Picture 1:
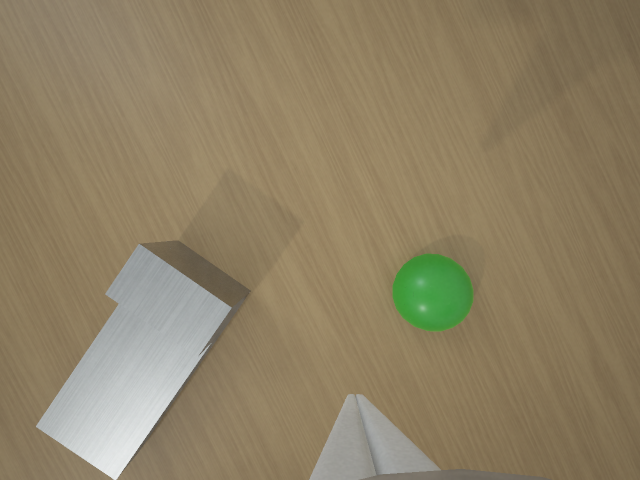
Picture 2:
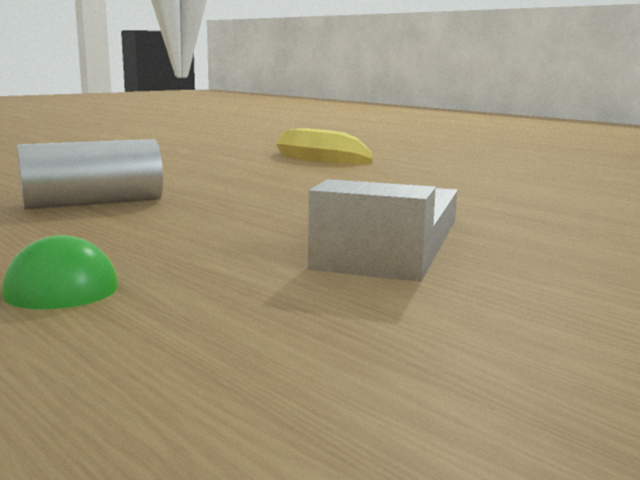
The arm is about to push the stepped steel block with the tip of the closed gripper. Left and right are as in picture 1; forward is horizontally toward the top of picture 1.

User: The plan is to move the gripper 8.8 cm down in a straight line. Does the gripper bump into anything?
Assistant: Yes.
